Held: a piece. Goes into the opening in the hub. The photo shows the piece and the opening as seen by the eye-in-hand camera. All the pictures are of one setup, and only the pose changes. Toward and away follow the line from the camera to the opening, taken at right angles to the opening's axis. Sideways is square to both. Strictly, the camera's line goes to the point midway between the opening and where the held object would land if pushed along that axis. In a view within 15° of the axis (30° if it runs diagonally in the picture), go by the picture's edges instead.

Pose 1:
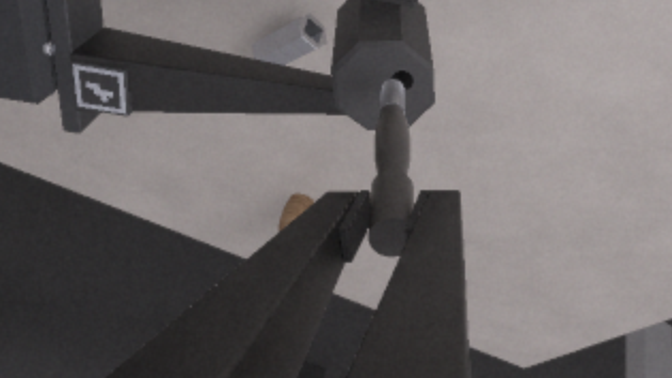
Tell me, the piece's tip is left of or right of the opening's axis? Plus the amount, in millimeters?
Left, 3 mm
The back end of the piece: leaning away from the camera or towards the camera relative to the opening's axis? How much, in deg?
Towards, 5.5°
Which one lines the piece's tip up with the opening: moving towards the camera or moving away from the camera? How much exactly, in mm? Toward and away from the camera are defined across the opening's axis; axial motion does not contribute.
Away, 2 mm
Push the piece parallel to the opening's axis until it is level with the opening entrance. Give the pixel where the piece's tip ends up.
[392, 73]
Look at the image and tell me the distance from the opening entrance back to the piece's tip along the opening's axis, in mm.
10 mm

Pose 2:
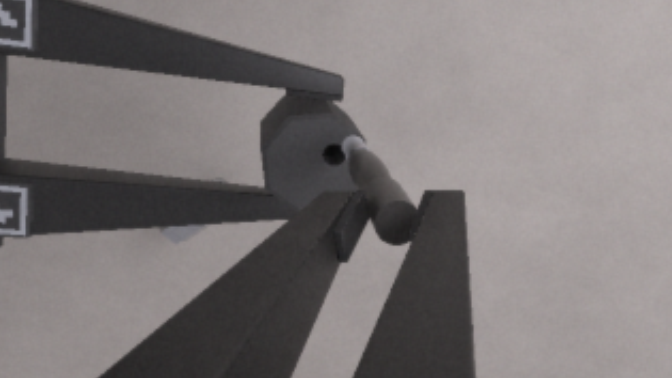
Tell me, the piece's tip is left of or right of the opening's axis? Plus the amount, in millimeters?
Right, 5 mm
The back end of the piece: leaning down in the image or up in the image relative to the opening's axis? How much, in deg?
0.0°
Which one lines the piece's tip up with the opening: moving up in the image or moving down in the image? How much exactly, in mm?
Down, 4 mm
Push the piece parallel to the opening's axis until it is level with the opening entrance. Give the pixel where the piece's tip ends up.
[350, 141]
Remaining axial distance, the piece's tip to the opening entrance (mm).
Can't tell exactly from nearly end-on: roughly 0 to 19 mm. A side view would help.

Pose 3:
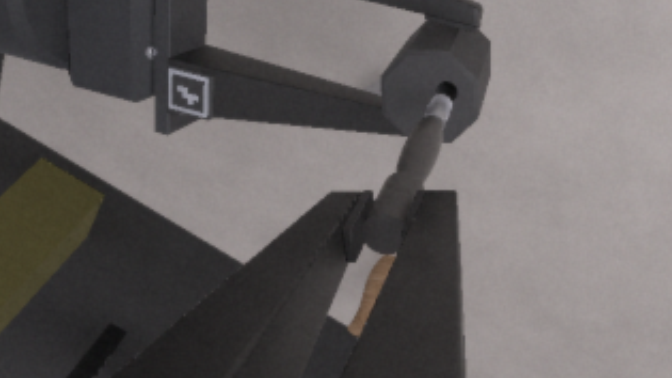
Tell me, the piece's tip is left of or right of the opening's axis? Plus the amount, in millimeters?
0 mm
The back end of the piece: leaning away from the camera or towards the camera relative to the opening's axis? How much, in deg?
0.0°
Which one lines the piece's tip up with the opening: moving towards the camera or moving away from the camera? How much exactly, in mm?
0 mm
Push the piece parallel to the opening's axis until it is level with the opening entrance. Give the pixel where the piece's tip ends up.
[446, 91]
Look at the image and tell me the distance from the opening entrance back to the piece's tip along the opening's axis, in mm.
12 mm

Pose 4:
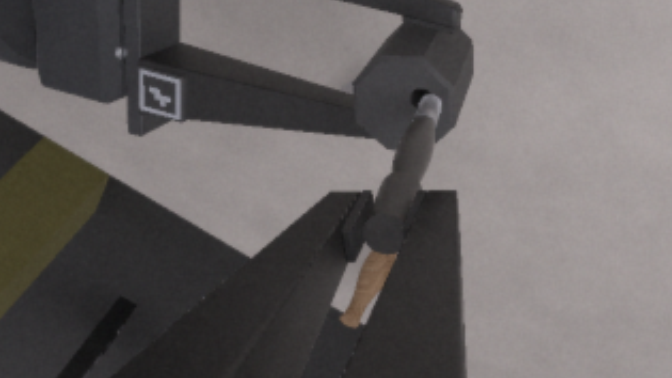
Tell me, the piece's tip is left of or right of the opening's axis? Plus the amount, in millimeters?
Right, 3 mm
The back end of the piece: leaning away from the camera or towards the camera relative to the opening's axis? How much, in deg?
Towards, 3.4°
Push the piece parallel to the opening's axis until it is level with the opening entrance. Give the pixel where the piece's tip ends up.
[432, 101]
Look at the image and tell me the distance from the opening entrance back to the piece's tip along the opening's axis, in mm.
2 mm

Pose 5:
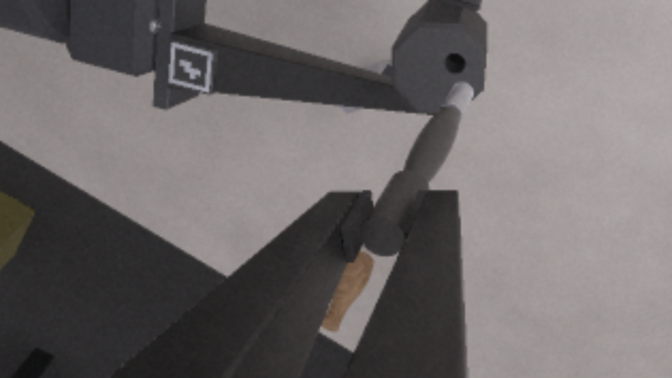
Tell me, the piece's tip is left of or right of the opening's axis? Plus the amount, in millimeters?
Right, 4 mm
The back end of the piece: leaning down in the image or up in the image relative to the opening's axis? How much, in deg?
Down, 5.2°
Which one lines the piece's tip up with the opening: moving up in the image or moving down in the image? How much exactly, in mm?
Up, 1 mm
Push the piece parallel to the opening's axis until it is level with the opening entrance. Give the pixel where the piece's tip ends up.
[467, 67]
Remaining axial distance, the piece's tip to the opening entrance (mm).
Can't tell exactly from nearly end-on: roughly 14 to 40 mm. A side view would help.

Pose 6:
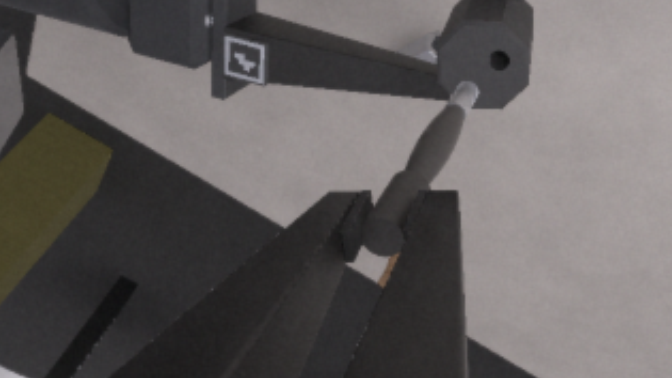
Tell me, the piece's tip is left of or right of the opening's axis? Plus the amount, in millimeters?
Left, 7 mm
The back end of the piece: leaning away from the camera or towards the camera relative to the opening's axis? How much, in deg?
Away, 1.9°
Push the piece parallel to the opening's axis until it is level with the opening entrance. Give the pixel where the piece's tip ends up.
[477, 58]
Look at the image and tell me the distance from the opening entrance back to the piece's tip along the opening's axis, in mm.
28 mm

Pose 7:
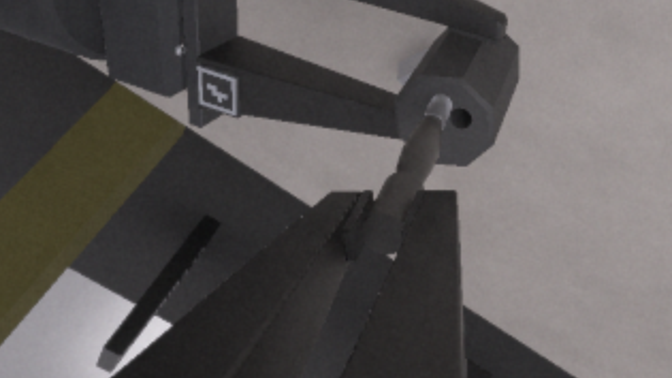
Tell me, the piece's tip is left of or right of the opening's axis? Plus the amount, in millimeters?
Left, 7 mm
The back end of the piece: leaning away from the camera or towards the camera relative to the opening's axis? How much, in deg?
Towards, 9.8°
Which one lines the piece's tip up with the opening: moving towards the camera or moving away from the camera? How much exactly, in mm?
Away, 2 mm
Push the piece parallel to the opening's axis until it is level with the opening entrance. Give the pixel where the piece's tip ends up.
[441, 103]
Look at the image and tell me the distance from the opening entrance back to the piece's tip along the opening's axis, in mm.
1 mm
